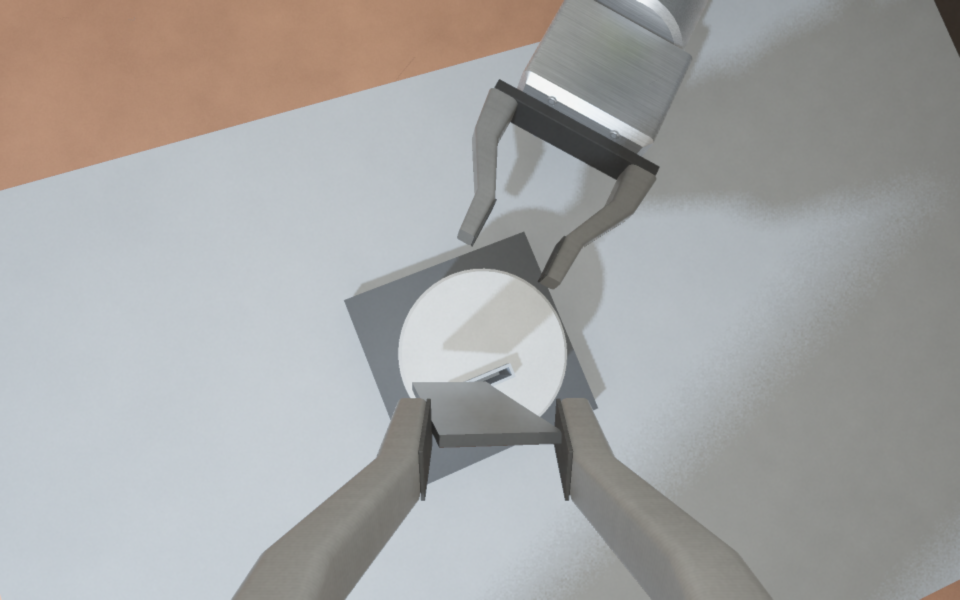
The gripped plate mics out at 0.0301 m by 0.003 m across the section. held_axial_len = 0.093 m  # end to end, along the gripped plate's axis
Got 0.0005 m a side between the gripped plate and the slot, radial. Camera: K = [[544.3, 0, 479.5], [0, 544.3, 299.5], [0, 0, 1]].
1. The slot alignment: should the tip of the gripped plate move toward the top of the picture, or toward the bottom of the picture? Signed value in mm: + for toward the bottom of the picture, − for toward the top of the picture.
0.2
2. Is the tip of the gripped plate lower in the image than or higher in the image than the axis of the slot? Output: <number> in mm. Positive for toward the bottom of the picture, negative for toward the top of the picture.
-0.2
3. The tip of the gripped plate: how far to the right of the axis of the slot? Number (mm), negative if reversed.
-13.3
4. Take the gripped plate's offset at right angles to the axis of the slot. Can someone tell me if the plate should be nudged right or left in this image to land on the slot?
It should be nudged right.
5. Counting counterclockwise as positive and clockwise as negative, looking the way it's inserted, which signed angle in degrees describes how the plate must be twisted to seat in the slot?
22°
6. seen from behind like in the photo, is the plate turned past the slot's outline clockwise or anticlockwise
clockwise
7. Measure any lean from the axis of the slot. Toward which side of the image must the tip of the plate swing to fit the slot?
Right
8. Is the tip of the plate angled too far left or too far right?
Too far left
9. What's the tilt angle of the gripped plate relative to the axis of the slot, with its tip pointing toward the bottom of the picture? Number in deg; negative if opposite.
-6
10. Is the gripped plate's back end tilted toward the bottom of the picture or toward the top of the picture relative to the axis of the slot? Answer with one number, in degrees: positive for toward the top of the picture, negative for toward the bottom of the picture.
-6
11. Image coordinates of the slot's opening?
x=477, y=384
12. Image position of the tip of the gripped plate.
x=449, y=385
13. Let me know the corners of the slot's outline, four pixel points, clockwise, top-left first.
x=443, y=394, x=508, y=366, x=512, y=375, x=446, y=403
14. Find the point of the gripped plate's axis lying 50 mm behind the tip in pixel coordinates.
x=471, y=407
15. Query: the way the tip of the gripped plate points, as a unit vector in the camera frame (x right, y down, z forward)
[-0.19, 0.02, 0.98]
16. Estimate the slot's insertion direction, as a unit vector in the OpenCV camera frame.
[-0.12, 0.12, 0.99]
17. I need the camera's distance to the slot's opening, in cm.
23.9 cm
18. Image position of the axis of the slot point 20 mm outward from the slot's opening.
x=483, y=386
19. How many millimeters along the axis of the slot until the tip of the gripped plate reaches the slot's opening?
Hard to tell when looking along the axis: about 11 to 36 mm. A side view would help.
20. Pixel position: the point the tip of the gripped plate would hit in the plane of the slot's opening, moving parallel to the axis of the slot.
x=447, y=384
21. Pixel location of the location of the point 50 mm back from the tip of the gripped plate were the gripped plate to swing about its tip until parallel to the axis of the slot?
x=458, y=390
